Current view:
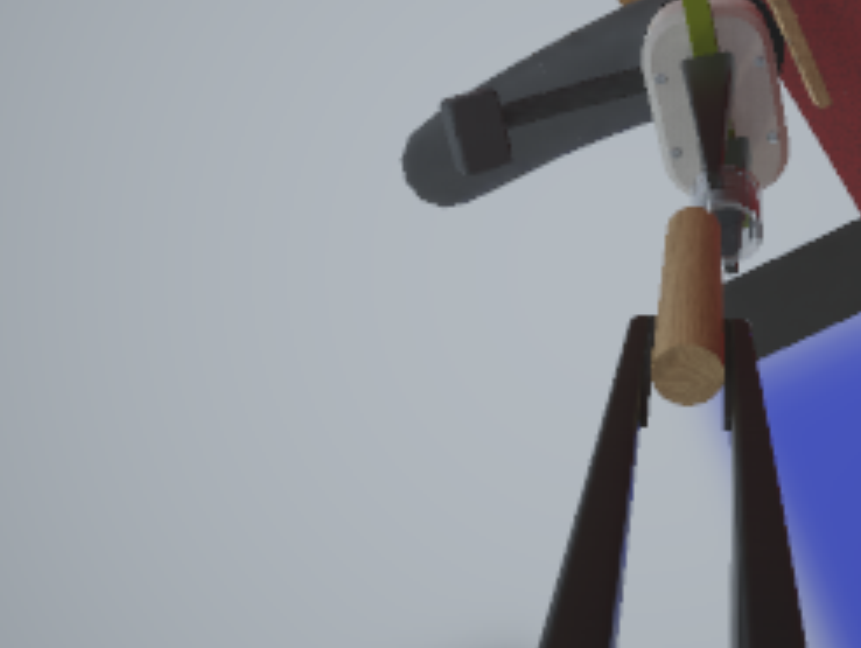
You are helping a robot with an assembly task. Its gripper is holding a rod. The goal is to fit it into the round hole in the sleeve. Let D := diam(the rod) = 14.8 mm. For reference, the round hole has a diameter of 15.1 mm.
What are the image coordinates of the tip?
(693, 231)

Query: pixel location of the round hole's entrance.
(728, 233)

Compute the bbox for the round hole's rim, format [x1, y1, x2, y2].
[701, 209, 754, 257]

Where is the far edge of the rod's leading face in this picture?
(693, 255)

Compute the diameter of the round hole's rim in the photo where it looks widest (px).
53 px

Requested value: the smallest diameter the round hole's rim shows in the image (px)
48 px

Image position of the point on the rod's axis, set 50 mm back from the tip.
(689, 322)

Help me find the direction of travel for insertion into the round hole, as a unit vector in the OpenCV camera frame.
[0.08, -0.44, 0.89]

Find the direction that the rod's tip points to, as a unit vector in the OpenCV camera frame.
[0.08, -0.44, 0.89]

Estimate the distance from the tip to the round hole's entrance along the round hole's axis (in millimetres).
10 mm

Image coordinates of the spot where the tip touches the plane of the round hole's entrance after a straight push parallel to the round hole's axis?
(693, 217)

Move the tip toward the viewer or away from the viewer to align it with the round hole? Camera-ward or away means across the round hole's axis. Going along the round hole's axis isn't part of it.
Away

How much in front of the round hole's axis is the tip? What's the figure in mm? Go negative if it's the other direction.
+5
